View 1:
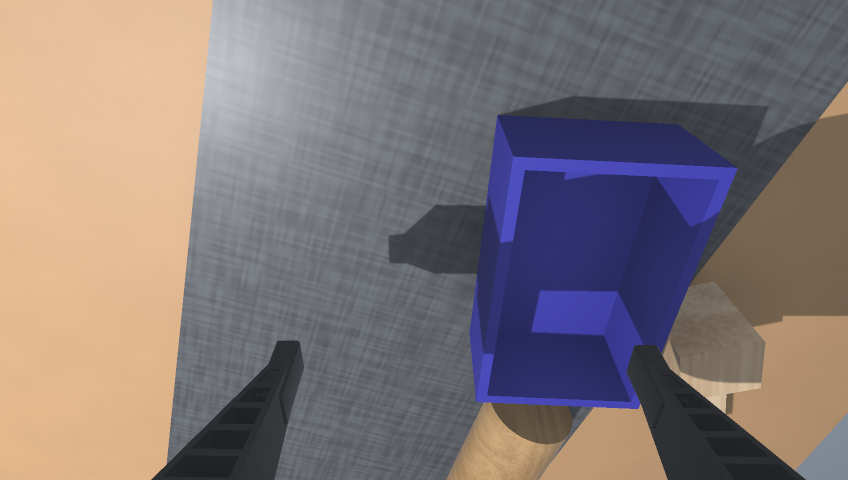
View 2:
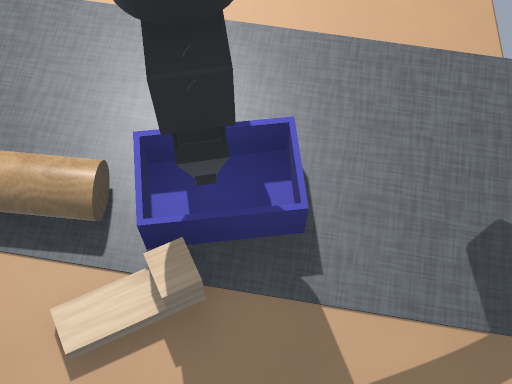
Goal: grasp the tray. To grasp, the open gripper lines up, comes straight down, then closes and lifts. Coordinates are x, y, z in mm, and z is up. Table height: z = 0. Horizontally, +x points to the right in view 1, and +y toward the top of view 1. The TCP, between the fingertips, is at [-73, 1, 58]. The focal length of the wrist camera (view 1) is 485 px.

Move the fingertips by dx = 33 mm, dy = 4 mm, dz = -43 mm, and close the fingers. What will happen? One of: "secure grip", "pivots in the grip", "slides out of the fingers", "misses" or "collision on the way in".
secure grip

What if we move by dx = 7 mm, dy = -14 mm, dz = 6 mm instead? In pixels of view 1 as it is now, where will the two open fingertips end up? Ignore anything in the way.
[325, 398] and [648, 402]

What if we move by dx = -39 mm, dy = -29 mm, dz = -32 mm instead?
[236, 349] and [493, 352]

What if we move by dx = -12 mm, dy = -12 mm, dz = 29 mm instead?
[242, 457] and [613, 462]

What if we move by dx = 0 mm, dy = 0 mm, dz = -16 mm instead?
[312, 321] and [613, 325]
